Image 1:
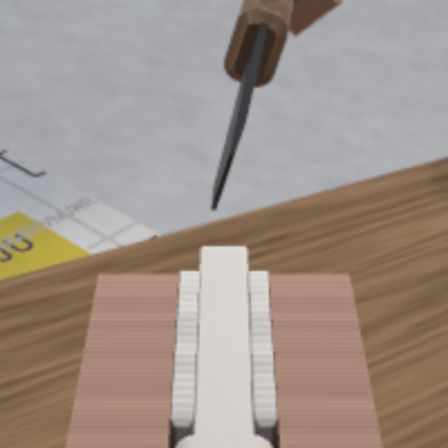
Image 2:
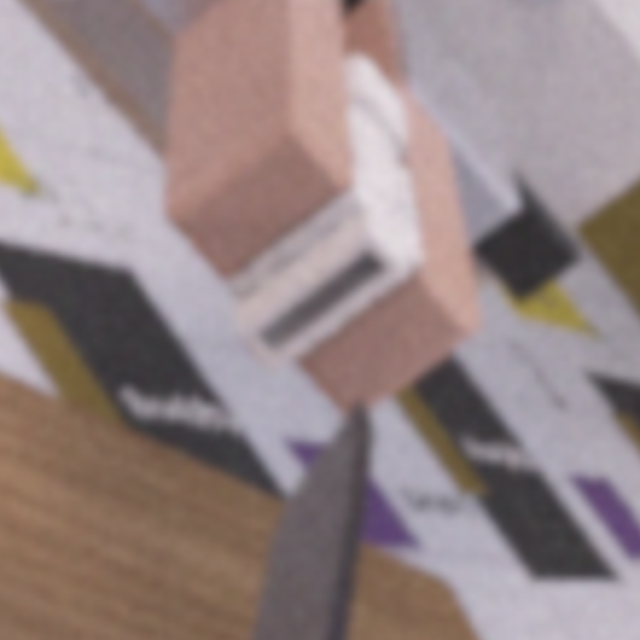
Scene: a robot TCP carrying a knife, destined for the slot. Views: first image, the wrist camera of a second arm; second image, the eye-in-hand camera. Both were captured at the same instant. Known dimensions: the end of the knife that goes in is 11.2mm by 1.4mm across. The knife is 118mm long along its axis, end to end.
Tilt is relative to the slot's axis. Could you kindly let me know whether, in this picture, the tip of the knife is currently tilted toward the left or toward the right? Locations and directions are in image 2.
The tip is tilted toward the right.

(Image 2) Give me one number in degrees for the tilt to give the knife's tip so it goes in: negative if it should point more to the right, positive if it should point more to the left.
+5°

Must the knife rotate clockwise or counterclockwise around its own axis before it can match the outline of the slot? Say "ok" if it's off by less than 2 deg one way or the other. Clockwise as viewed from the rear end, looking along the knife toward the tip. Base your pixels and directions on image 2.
clockwise

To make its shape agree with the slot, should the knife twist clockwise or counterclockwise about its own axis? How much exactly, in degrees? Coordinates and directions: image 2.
clockwise, 17 deg

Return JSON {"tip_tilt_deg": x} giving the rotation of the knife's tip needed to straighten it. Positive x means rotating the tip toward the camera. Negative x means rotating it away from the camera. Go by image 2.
{"tip_tilt_deg": 5}

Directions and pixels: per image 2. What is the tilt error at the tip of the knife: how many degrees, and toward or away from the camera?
5° away from the camera

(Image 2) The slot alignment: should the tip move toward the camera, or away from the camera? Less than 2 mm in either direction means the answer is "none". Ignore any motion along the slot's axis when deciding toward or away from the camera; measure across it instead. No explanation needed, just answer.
none
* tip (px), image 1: x=222, y=182
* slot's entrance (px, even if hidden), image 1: x=224, y=306
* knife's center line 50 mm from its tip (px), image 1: x=256, y=46
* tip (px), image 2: x=330, y=445
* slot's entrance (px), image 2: x=320, y=301
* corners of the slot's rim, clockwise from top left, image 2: x=254, y=334, x=369, y=247, x=388, y=268, x=272, y=354
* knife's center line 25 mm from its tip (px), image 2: x=306, y=587
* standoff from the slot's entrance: 26.5 mm
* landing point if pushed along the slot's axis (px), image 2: x=321, y=302
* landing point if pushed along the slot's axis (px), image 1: x=222, y=306
